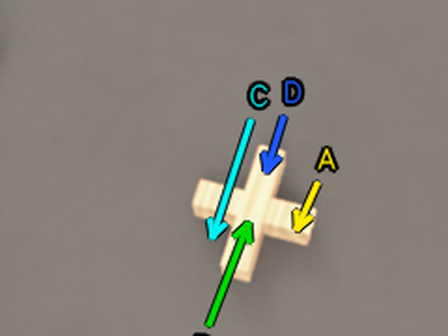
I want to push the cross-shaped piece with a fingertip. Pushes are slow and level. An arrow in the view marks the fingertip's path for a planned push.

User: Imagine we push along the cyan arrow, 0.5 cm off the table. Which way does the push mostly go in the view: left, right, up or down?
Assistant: down

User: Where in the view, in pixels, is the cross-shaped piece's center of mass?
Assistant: (254, 212)

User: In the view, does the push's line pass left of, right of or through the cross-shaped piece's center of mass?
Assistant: Left of it

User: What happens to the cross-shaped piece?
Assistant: It slides, and turns counterclockwise by about 45° (seen from above).
